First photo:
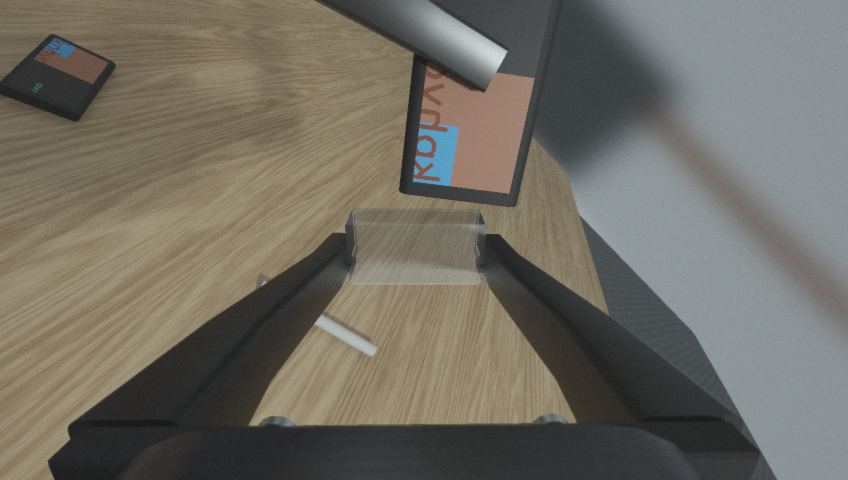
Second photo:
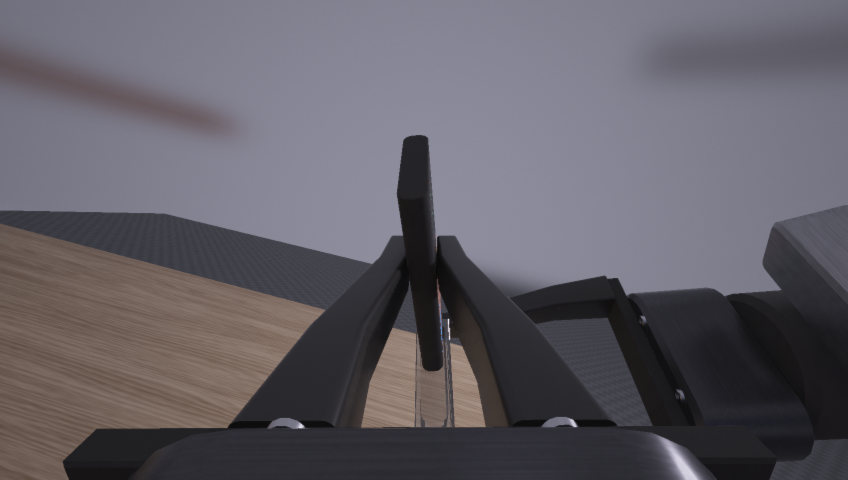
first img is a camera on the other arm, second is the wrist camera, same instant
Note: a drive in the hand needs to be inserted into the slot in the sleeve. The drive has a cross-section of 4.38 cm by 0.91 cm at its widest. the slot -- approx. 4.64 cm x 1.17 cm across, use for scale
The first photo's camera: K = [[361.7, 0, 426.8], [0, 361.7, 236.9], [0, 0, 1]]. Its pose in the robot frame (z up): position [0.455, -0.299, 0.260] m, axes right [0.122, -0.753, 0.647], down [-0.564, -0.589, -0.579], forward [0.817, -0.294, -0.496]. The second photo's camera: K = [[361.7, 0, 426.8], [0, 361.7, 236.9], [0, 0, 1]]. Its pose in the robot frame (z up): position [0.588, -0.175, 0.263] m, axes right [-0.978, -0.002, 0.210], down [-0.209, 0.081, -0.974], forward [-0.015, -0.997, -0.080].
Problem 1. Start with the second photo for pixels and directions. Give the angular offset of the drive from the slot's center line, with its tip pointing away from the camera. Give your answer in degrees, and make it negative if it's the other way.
-6
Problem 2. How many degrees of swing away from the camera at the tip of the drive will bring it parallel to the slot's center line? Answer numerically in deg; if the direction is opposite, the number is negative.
+6
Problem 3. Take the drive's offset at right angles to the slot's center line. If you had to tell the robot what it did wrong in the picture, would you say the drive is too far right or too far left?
I'd say it's too far left.
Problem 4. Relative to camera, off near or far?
Far
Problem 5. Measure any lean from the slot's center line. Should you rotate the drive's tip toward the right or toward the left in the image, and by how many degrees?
Toward the left, 5°
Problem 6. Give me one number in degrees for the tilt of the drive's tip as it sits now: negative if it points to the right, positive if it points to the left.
-5°
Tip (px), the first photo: [457, 197]
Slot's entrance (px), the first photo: [416, 215]
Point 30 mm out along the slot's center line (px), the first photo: [416, 134]
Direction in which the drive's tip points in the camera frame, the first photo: [-0.13, 0.93, 0.36]
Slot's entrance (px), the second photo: [433, 367]
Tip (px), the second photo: [432, 328]
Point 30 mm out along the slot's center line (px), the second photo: [435, 332]
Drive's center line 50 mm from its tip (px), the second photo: [423, 245]
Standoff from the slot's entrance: 7.1 mm
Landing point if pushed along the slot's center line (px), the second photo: [431, 336]
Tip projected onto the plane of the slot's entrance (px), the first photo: [456, 215]
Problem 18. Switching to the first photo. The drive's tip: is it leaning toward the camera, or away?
toward
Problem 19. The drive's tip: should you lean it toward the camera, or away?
away
